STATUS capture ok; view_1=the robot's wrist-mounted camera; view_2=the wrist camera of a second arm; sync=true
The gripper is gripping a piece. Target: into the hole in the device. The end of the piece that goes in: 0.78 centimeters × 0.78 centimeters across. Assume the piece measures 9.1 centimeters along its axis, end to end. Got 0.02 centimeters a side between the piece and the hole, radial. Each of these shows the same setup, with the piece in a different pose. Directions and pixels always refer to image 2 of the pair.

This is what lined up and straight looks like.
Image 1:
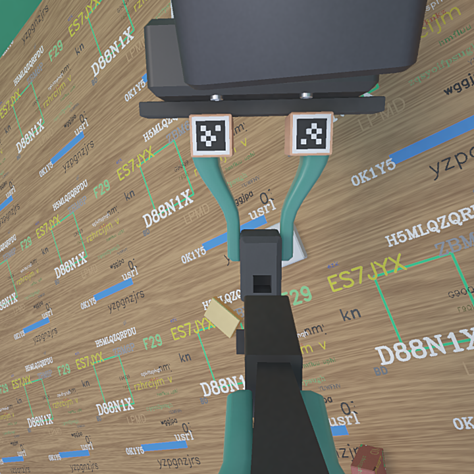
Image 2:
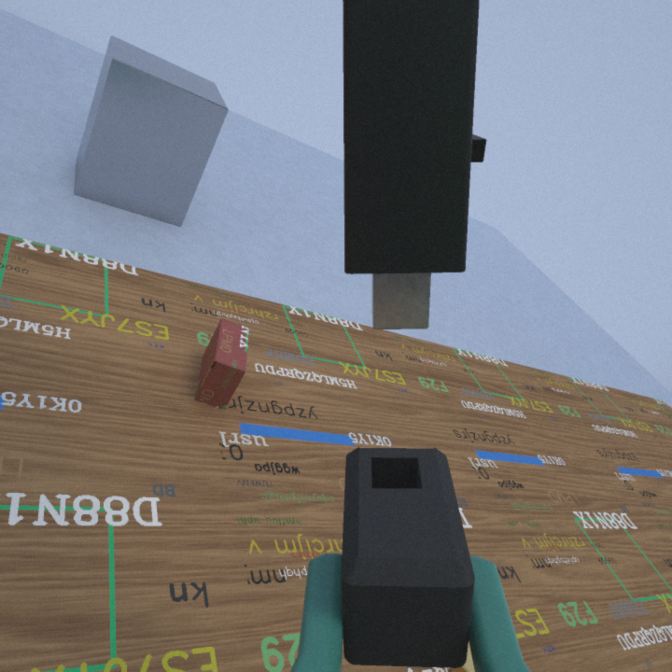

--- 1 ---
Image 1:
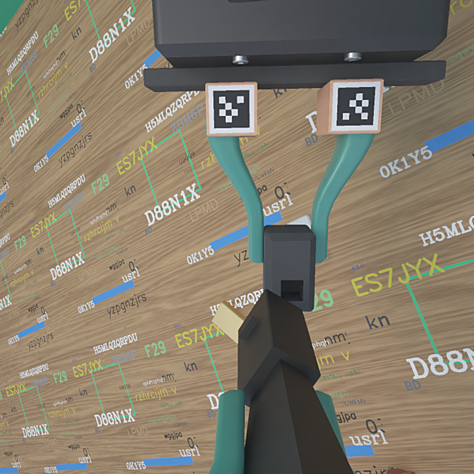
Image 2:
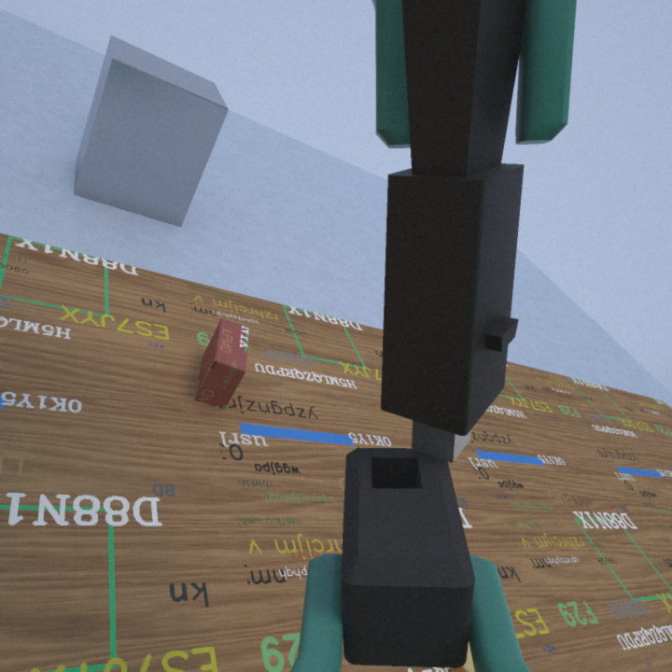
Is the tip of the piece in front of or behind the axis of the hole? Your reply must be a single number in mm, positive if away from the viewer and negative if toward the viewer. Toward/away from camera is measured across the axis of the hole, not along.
8
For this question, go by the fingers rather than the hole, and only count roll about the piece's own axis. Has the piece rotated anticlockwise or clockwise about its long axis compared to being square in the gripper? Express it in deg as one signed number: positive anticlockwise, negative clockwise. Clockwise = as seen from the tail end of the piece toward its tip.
-32
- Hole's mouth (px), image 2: (395, 472)
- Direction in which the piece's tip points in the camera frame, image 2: [0.03, 0.91, 0.41]

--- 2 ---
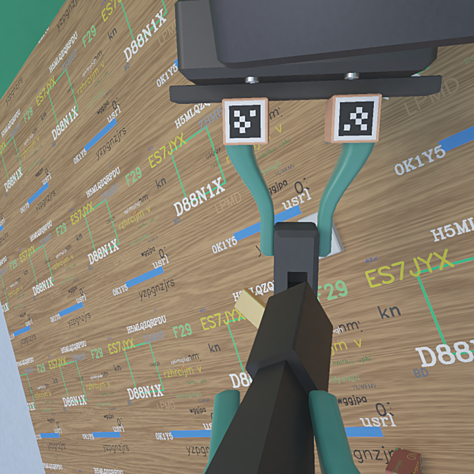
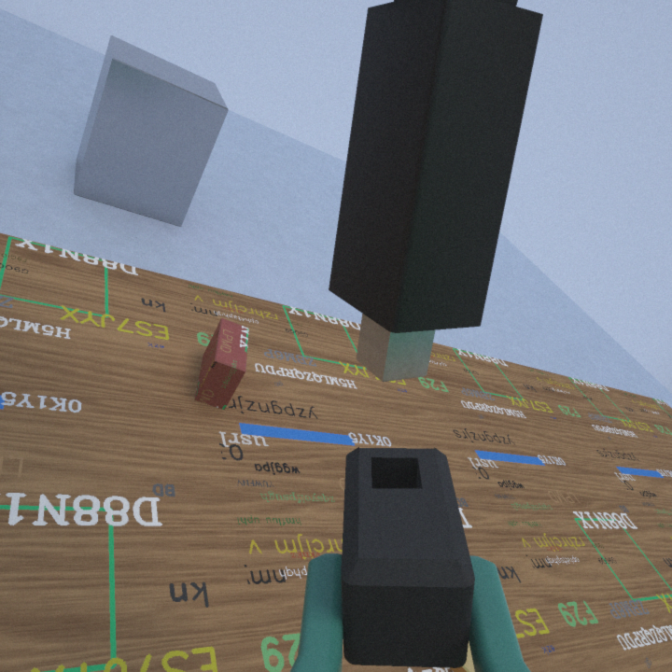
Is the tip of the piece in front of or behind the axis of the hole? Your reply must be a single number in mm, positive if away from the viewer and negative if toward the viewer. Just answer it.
-1
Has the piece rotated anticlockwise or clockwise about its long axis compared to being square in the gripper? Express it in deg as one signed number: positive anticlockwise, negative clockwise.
30
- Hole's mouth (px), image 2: (395, 472)
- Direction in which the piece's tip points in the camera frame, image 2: [-0.11, 0.93, 0.36]

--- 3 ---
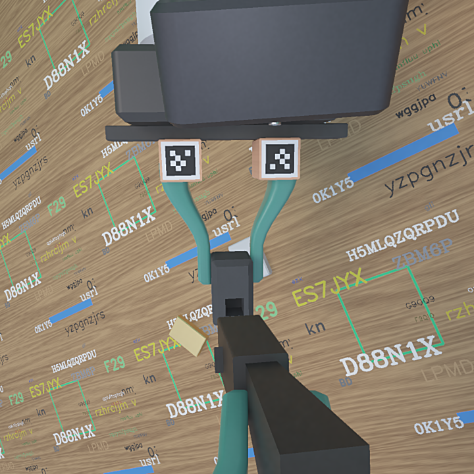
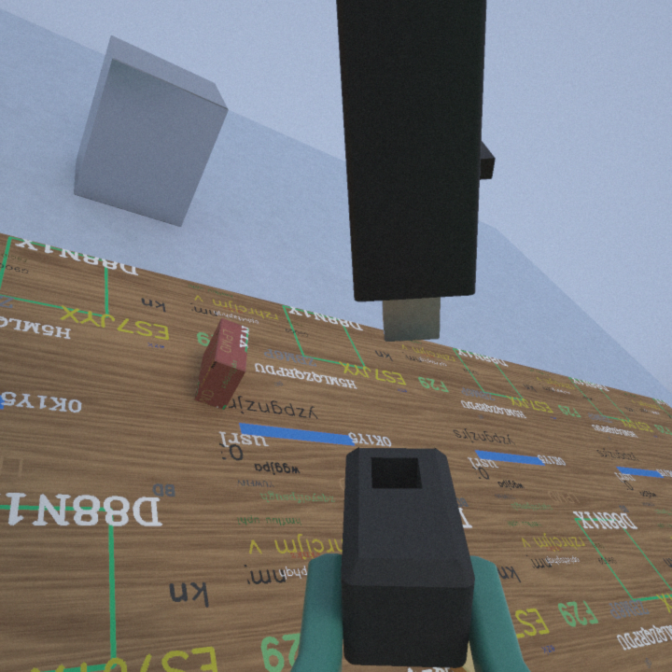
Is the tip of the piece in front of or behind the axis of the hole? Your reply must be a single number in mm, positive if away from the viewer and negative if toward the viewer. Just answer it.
0
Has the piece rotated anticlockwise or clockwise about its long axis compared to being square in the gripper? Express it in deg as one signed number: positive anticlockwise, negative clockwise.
1
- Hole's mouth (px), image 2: (395, 472)
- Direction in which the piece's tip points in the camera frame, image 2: [0.09, 0.83, 0.54]

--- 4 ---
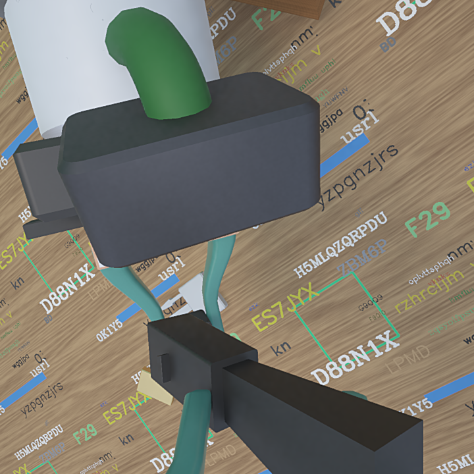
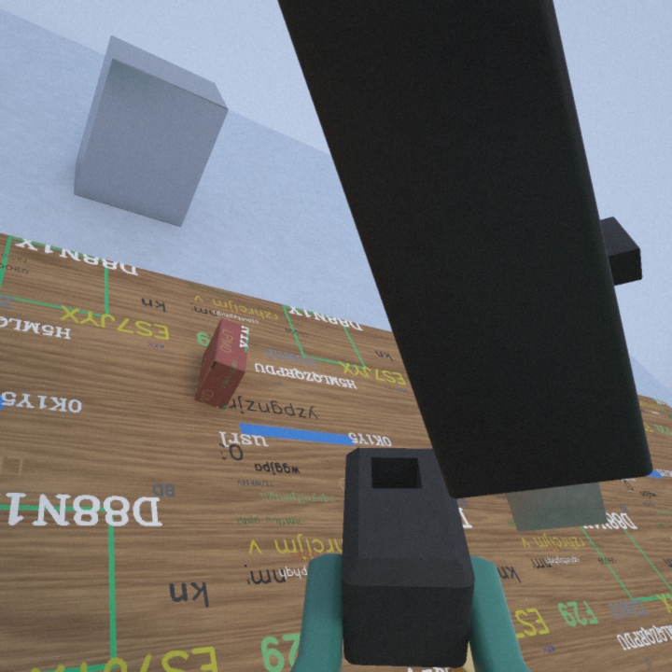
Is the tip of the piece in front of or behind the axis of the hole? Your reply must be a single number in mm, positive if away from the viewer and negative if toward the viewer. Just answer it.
-28
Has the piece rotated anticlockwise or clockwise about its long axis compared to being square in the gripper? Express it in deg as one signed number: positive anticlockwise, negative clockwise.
3
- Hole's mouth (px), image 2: (395, 472)
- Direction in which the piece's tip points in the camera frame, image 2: [0.36, 0.86, 0.36]

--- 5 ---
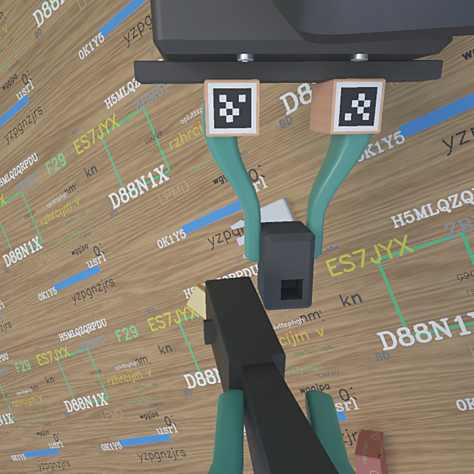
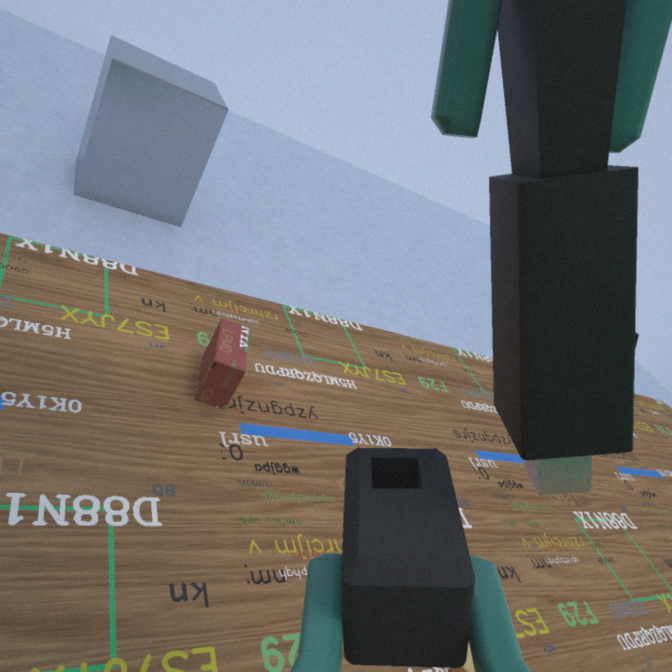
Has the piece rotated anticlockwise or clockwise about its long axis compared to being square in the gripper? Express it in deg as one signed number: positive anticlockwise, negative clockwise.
-1
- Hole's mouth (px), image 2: (395, 472)
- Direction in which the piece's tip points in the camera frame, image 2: [0.13, 0.94, 0.31]
